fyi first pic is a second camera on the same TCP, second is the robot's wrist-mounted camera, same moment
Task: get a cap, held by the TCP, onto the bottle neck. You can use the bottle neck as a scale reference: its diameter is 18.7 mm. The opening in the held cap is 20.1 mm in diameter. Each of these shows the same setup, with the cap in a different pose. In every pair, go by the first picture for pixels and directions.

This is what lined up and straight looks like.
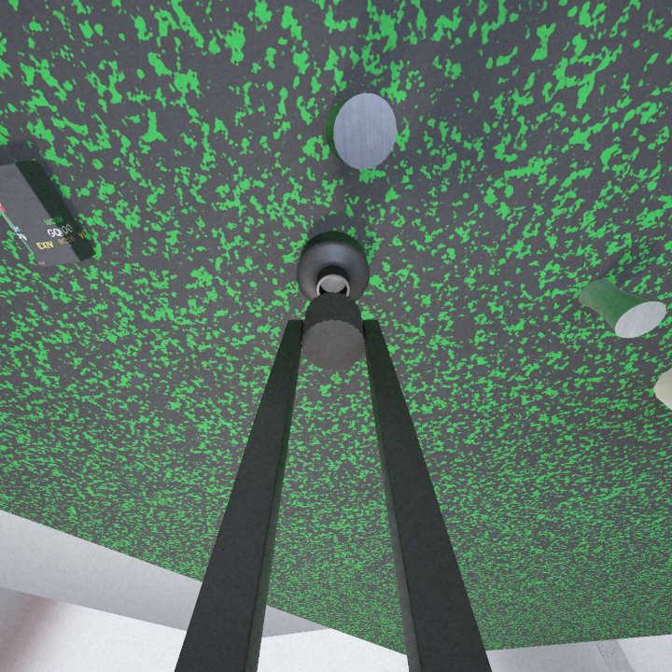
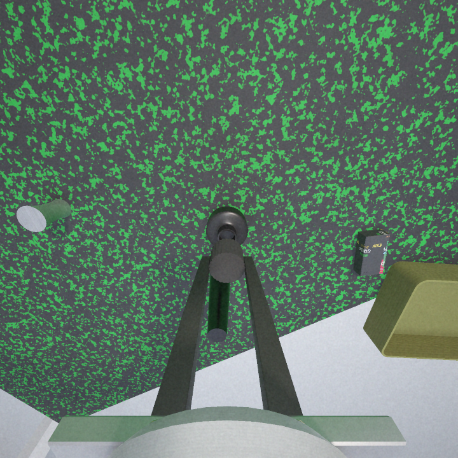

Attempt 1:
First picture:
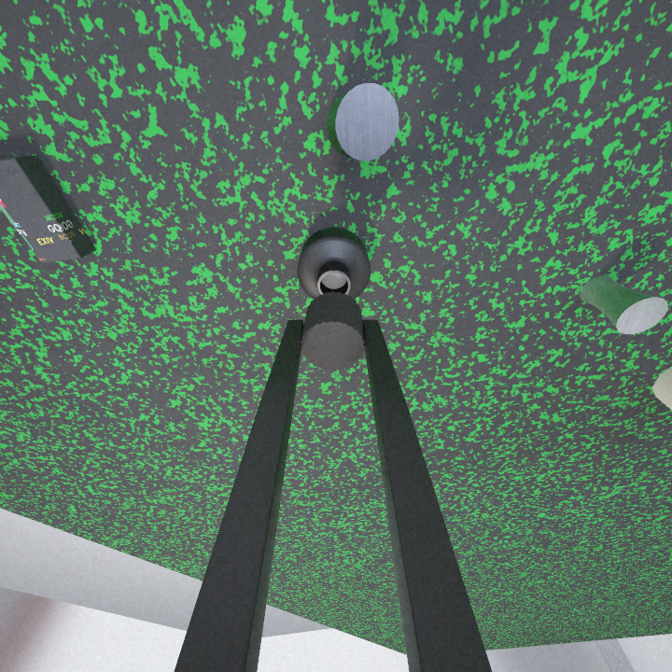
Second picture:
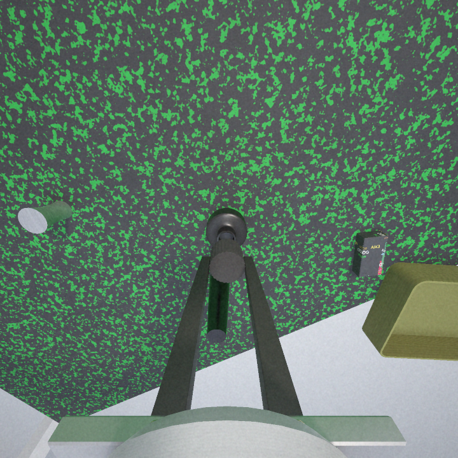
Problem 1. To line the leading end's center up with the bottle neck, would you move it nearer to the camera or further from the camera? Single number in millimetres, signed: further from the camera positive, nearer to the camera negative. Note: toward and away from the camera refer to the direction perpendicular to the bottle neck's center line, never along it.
-1.8

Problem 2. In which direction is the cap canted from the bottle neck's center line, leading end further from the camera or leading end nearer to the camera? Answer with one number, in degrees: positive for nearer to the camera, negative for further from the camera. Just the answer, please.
2
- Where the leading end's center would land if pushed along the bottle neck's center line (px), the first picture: (333,288)

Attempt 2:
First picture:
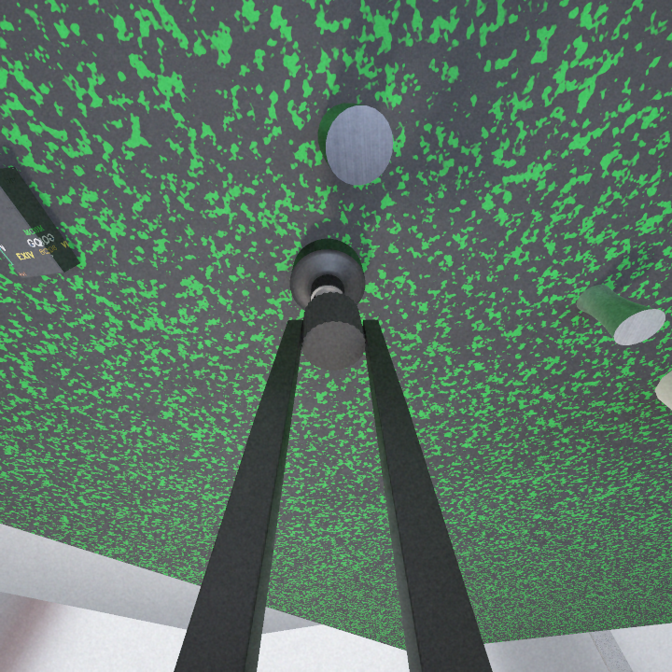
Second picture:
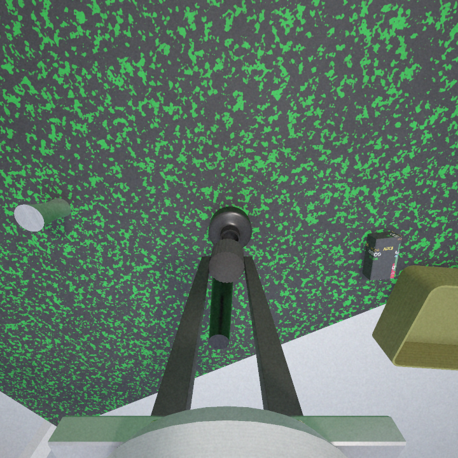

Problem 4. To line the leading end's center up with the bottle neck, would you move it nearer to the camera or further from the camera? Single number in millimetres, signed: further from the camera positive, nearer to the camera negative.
2.8

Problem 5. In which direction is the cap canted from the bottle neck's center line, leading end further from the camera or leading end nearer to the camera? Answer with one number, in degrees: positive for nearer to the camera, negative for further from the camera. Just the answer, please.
1
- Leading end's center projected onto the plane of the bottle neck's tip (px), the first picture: (331,296)

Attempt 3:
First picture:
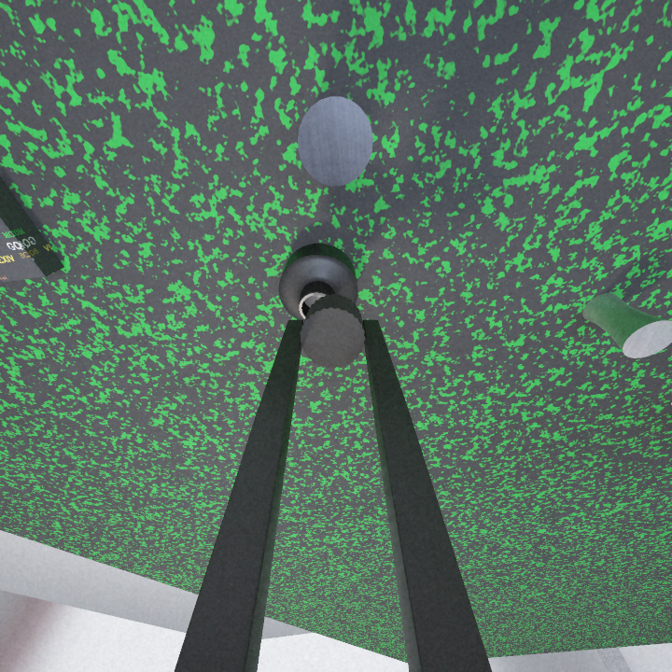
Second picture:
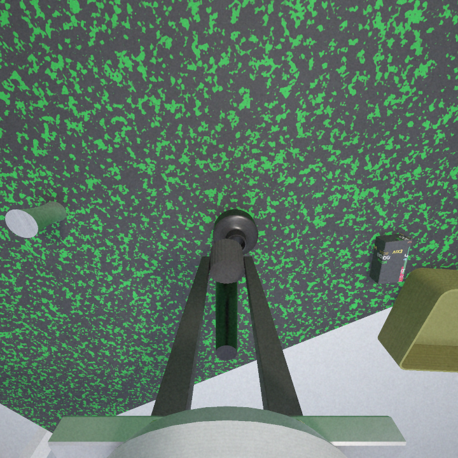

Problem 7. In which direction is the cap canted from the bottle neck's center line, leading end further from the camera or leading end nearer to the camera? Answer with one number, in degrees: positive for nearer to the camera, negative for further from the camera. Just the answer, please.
-15
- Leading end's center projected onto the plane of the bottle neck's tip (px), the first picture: (334,309)

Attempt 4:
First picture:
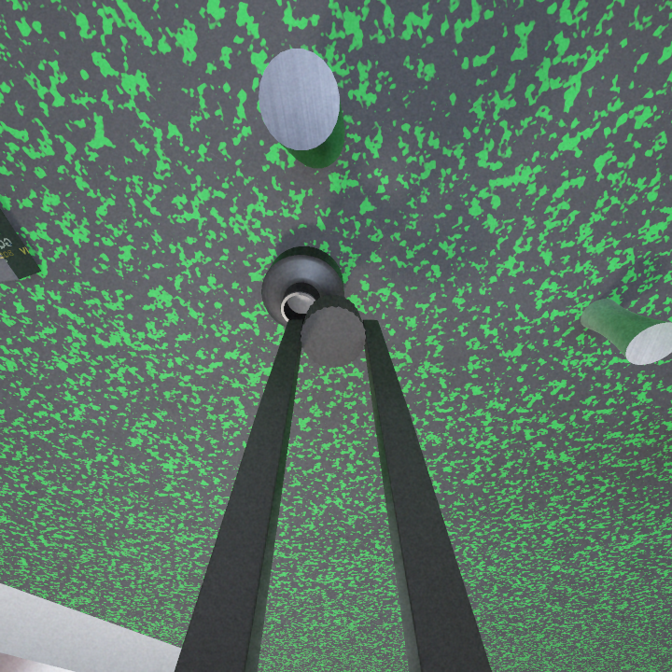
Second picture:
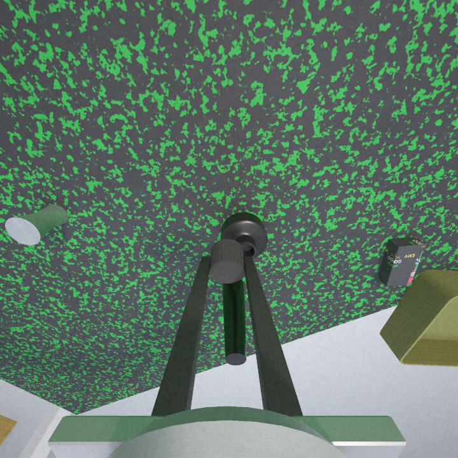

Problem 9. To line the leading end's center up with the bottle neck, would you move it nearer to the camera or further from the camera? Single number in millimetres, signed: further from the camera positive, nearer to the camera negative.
-2.2

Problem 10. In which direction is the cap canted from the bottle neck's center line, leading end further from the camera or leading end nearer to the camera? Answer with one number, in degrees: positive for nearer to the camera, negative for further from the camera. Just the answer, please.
-11
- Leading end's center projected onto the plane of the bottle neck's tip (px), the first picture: (332,317)
